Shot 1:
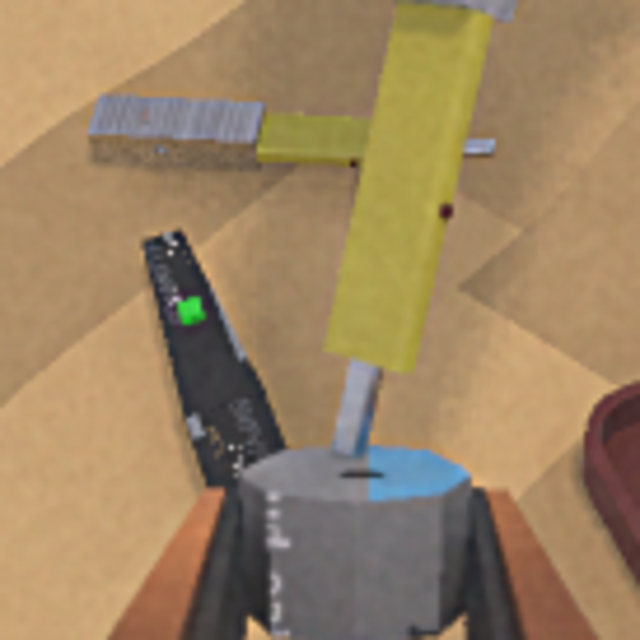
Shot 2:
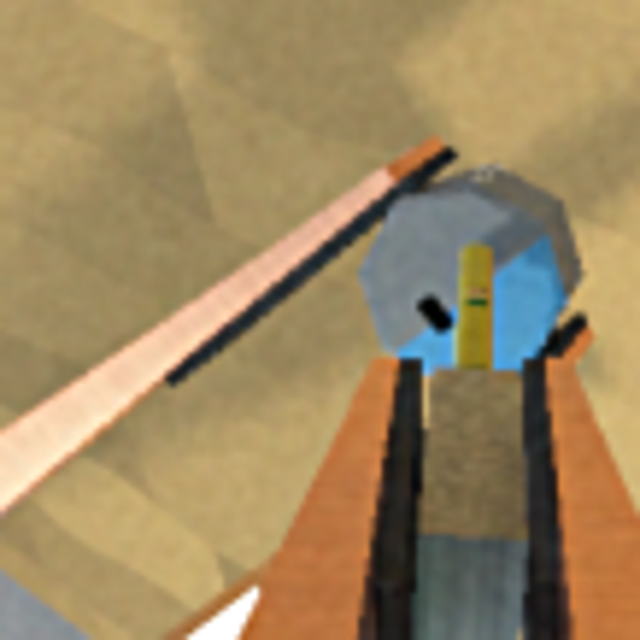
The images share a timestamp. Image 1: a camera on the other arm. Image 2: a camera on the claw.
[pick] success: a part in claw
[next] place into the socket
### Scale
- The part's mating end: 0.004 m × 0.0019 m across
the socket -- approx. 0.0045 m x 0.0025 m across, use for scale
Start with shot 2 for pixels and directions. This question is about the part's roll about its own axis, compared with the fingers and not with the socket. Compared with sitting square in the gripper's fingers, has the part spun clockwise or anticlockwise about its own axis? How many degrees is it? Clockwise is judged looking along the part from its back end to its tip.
Unclear from this view: probably between 28° clockwise and 13° anticlockwise. A closer look or another angle would help.
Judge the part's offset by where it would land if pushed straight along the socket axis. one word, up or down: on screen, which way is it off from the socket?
up
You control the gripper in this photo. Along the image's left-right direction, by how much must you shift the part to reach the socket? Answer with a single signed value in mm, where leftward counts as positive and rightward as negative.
+4.7 mm
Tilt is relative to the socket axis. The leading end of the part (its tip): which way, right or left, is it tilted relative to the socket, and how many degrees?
Left, 10°
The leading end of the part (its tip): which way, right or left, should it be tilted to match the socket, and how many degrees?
Right, 10°
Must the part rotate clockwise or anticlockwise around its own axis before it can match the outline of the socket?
anticlockwise
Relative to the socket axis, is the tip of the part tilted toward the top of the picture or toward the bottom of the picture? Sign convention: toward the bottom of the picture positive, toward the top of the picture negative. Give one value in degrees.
-7
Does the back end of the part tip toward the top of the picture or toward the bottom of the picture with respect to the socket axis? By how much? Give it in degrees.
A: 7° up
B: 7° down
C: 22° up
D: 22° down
B
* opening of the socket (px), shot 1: (361, 474)
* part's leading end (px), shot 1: (347, 452)
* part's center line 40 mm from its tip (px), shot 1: (431, 72)
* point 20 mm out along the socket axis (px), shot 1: (361, 277)
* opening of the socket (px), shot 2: (435, 314)
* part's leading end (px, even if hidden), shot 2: (475, 266)
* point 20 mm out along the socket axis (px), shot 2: (396, 353)
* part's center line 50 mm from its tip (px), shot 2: (471, 442)
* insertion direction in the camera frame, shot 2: [0.18, -0.26, 0.95]
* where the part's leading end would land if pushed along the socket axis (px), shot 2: (476, 265)
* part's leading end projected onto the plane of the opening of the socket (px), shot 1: (347, 459)
